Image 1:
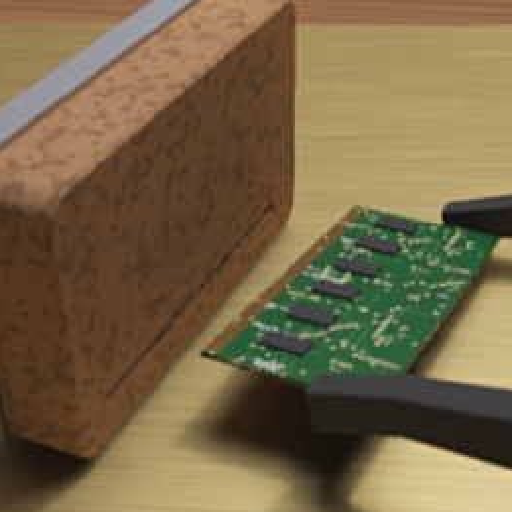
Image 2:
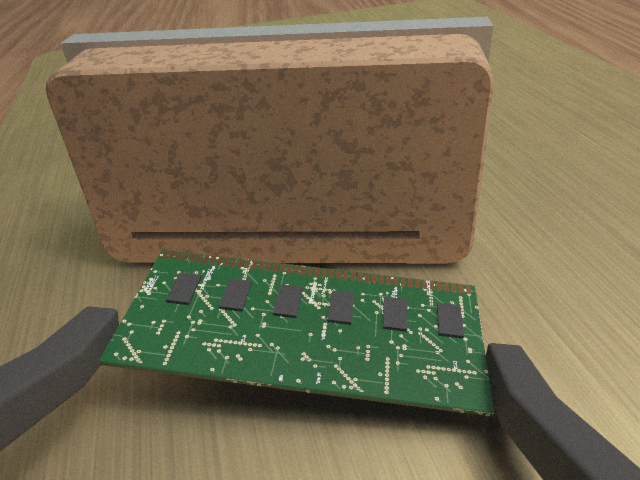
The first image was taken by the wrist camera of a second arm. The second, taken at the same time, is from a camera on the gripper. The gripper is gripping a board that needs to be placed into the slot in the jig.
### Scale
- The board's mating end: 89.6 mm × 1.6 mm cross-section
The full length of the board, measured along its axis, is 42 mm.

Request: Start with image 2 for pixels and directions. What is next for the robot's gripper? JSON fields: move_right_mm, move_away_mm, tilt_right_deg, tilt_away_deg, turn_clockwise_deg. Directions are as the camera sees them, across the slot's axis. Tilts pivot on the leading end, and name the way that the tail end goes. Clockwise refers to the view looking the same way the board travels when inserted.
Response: {"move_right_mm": -14.6, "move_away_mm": 4.0, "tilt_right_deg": 2, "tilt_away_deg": -1, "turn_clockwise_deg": -6}
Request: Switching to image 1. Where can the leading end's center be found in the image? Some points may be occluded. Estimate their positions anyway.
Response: (286, 271)
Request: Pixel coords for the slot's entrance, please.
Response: (200, 290)
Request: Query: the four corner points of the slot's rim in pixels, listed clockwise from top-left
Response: (272, 201), (272, 210), (110, 401), (109, 390)
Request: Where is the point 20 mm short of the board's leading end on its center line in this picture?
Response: (360, 290)
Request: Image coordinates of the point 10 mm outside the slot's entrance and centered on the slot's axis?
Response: (237, 298)
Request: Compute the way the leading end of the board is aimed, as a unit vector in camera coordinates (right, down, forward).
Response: [-0.88, -0.28, 0.38]
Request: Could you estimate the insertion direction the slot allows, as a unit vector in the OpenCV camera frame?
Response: [-0.90, -0.25, 0.36]
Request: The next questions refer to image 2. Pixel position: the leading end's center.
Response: (315, 268)
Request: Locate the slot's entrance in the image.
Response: (271, 235)
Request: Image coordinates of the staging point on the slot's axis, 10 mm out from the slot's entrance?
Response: (266, 255)
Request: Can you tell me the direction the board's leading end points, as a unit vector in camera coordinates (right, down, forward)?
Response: [0.12, -0.60, 0.79]
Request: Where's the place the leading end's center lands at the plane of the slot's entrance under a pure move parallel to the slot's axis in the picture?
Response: (320, 234)
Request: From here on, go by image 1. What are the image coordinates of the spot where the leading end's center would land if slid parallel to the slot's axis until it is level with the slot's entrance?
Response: (226, 258)
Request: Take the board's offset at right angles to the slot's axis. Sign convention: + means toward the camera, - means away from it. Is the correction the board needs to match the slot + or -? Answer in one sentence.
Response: The correction is +.
